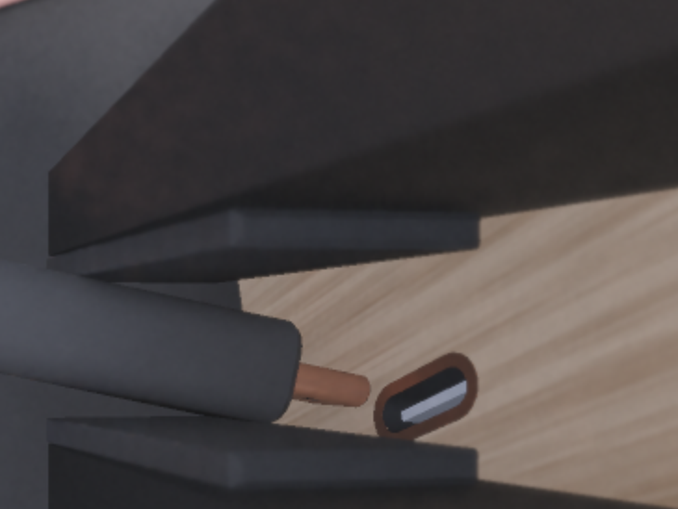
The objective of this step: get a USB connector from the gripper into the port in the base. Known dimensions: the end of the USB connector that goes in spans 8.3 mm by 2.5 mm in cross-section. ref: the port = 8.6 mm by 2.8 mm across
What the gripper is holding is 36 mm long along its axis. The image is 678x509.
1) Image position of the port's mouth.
[422, 401]
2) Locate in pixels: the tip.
[340, 390]
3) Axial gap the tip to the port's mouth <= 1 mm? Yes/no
Yes
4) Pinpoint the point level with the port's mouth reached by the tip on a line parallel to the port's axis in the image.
[345, 391]
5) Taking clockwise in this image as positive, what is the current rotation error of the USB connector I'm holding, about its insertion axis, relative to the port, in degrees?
+22°
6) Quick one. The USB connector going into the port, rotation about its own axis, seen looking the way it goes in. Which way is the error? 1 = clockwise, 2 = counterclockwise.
1
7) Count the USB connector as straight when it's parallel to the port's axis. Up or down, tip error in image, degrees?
Down 7°
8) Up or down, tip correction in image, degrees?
Up 7°
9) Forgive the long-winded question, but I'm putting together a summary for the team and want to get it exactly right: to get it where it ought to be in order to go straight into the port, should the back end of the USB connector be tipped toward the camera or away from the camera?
Toward
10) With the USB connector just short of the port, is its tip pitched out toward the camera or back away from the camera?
Out toward the camera
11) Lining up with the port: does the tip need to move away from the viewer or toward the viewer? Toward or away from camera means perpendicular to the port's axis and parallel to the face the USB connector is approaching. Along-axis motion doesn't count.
Toward
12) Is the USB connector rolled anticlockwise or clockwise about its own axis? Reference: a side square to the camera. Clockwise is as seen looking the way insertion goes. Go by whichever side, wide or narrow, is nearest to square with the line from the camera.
Anticlockwise
